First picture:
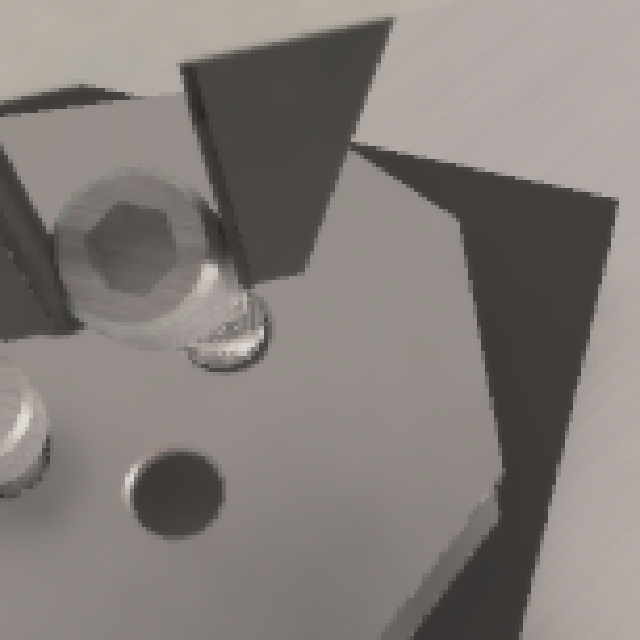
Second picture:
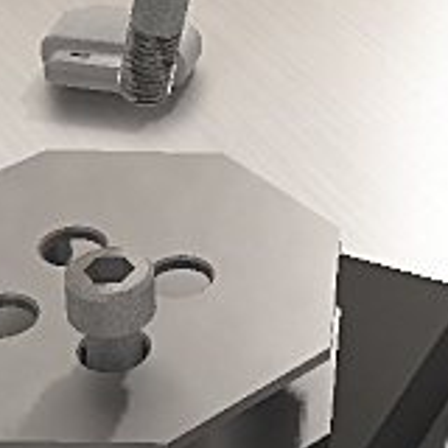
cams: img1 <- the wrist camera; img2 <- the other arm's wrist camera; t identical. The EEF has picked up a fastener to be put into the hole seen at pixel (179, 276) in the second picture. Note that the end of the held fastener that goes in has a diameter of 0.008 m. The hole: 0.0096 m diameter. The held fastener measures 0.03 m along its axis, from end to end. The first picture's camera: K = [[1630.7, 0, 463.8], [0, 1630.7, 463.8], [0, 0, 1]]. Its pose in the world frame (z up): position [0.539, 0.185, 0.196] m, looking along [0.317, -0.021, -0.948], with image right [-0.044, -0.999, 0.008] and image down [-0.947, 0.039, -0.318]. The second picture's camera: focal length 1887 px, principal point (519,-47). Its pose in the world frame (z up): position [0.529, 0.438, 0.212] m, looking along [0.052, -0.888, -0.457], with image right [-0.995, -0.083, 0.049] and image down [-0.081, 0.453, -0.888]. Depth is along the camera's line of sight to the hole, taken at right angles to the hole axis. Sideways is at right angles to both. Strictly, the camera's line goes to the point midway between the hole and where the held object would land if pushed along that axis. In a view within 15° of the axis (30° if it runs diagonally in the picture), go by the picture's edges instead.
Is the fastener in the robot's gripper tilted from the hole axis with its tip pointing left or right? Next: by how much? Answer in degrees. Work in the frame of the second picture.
Left, 11°
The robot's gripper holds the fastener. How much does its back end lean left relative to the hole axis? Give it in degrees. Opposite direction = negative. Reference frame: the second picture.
-11
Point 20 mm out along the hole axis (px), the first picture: (140,425)
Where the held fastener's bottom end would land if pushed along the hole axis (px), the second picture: (150,239)
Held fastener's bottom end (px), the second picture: (143,90)
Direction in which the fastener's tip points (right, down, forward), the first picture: [0.07, 0.09, 0.99]
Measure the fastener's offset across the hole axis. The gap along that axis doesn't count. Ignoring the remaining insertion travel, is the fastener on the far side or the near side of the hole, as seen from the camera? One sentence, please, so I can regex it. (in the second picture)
It is on the far side.
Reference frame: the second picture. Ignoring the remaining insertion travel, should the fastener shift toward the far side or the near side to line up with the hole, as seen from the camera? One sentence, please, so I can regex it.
It should shift toward the near side.
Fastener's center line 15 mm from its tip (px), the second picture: (159,10)
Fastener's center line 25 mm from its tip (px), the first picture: (148,263)
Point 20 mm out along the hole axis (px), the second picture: (174,165)
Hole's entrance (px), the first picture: (175,491)
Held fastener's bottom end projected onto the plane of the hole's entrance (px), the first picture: (256,428)
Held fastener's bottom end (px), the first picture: (222,324)
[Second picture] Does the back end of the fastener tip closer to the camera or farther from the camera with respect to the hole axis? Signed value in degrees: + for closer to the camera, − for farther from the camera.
8
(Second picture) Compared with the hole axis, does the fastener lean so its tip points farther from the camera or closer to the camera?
Farther
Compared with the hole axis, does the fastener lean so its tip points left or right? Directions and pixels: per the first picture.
Right
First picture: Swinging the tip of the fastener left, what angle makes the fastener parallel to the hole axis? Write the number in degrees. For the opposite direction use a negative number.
9
